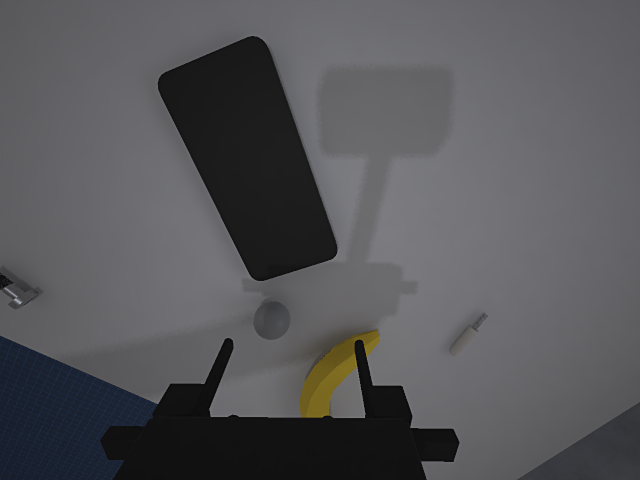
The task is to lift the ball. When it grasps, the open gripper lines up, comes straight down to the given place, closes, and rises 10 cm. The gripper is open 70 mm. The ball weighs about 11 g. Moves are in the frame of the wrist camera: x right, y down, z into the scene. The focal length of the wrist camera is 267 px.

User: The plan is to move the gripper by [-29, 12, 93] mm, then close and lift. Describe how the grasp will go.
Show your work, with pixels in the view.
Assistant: Open fingertips: [234, 317] and [310, 318]
Their height above the table: 7 mm
Way in: clear.
The fingers overlap it by 25 mm from their tips.
Width at the pads: 32 mm
Once gripped, the pads press on it about 10° from head-on.
Weight: about 11 g
Center of mass: [272, 320], 5 mm horizontally from the middle of where it's gripped
The pads can hold that.
Answer: It's held firmly, and lifts cleanly.

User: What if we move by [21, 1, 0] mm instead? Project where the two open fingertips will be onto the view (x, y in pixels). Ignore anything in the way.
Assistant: [270, 345] and [390, 346]

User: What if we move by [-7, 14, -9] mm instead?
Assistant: [216, 376] and [344, 377]

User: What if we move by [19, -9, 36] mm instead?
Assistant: [276, 311] and [374, 313]

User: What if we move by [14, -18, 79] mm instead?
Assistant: [279, 288] and [359, 289]
